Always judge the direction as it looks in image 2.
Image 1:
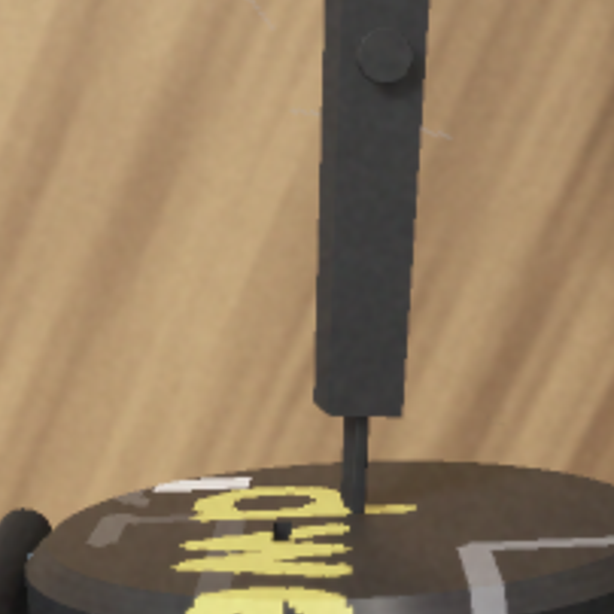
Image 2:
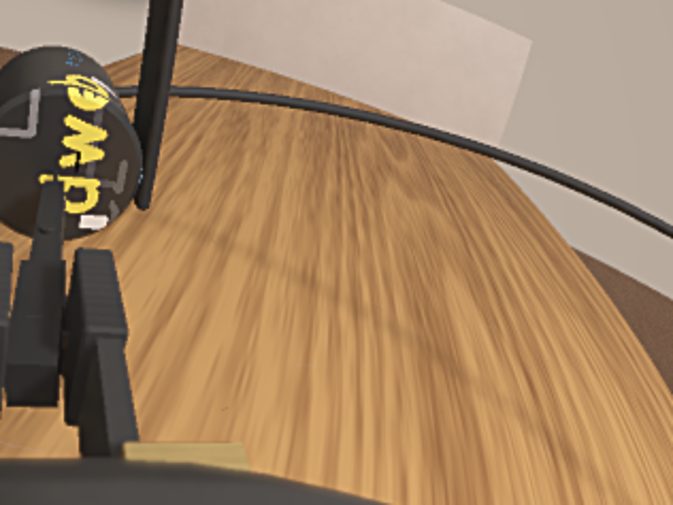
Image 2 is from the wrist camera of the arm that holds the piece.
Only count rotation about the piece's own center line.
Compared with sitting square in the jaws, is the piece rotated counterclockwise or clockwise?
counterclockwise
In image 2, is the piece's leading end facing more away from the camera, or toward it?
away
